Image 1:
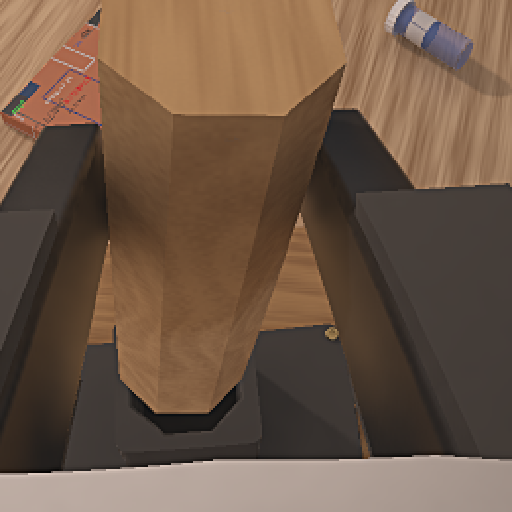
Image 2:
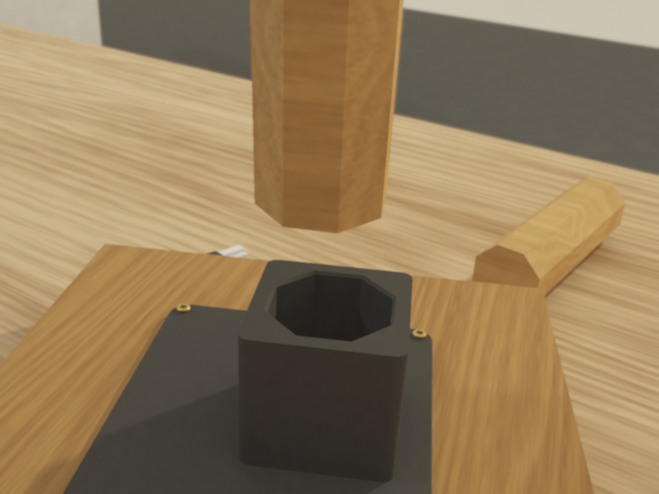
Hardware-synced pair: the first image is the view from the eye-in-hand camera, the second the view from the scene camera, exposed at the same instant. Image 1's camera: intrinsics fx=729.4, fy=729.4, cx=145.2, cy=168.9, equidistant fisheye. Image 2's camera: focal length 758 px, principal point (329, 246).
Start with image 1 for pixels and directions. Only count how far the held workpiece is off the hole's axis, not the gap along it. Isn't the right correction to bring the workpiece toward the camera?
No
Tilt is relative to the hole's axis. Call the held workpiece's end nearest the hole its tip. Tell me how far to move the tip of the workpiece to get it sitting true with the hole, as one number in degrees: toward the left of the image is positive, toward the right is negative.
-6°
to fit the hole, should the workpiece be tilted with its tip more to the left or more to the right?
right
